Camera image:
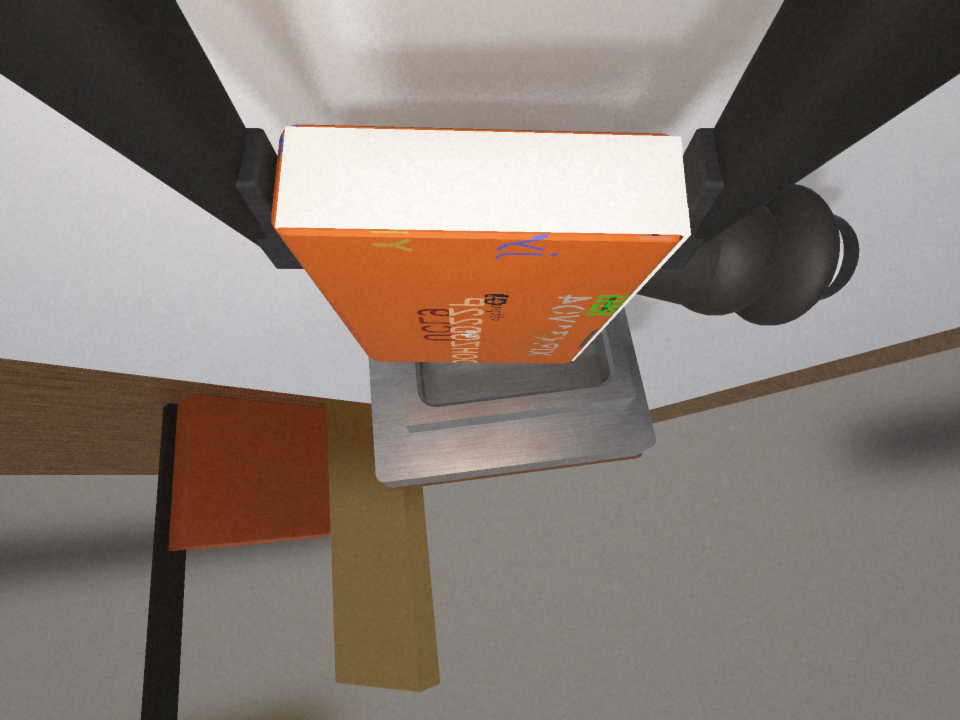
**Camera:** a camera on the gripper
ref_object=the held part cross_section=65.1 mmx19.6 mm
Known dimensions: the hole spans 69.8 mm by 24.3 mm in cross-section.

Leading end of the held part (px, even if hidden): (471, 333)
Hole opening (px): (514, 361)
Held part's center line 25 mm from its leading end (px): (473, 307)
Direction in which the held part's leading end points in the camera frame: [-0.04, 0.23, 0.97]
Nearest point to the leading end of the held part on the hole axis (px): (519, 333)
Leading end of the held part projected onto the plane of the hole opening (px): (472, 360)

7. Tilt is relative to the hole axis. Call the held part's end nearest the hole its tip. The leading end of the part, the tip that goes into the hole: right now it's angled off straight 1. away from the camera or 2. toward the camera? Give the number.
1

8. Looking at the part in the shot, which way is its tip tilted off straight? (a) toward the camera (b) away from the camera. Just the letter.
b

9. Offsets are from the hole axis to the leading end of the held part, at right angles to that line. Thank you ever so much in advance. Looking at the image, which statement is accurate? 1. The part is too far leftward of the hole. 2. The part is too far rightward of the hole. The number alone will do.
1

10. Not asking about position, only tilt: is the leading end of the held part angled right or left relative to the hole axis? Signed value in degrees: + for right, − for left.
-2.5

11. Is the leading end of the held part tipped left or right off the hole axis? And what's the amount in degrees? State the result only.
2.5 degrees left

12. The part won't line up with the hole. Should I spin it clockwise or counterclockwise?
Spin it 7.3° counterclockwise.

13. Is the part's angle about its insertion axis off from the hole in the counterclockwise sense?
No.
